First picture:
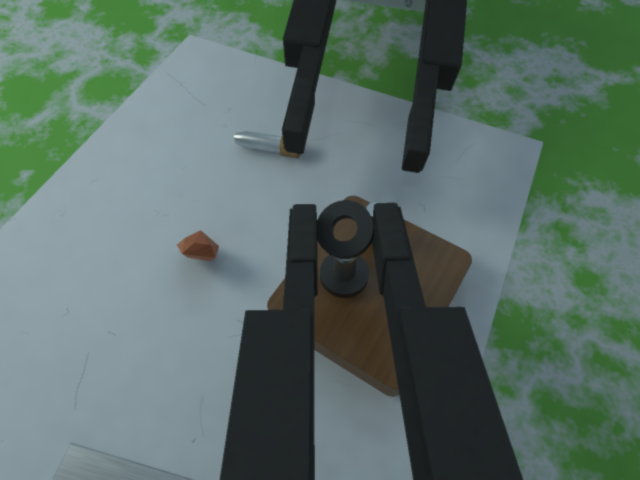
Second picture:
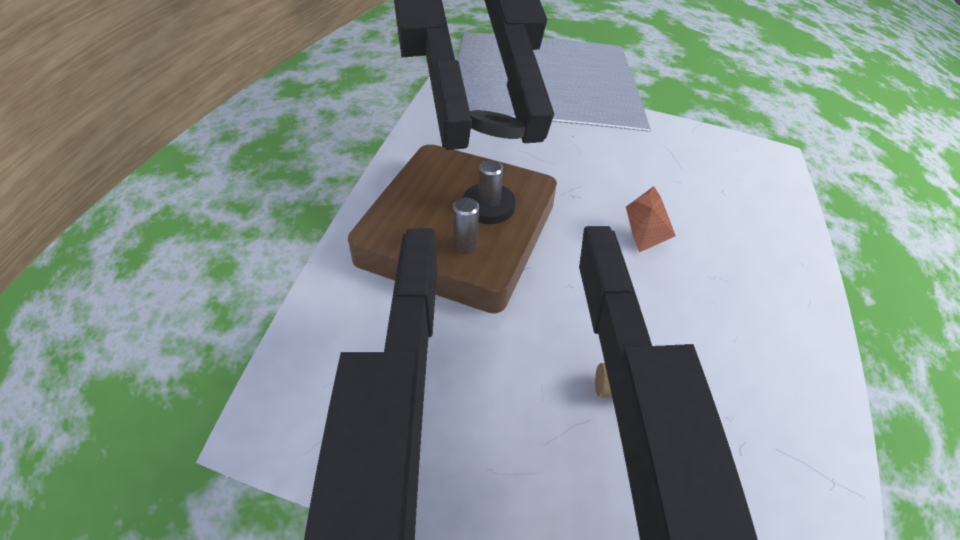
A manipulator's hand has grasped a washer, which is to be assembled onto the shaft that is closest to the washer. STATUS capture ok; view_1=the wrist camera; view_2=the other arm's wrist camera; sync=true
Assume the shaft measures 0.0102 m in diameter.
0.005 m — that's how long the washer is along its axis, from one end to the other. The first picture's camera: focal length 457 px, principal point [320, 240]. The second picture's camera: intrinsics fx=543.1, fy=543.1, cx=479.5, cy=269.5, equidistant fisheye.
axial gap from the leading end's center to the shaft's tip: 18.0 mm
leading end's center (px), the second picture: [494, 129]
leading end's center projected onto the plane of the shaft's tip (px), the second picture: [492, 165]
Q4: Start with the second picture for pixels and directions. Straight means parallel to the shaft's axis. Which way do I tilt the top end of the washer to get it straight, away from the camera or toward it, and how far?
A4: Toward the camera, 20 degrees
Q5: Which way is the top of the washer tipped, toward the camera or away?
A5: away
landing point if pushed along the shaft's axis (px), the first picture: [344, 253]
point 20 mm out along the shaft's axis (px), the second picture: [493, 126]
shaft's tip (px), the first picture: [346, 252]
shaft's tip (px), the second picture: [491, 166]
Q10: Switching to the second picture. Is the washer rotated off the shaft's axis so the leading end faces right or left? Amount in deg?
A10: 9 degrees left
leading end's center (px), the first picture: [346, 231]
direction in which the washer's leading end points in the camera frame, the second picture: [-0.21, 0.86, 0.47]
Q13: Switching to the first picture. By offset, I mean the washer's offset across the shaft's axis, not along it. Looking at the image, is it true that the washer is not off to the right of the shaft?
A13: Yes
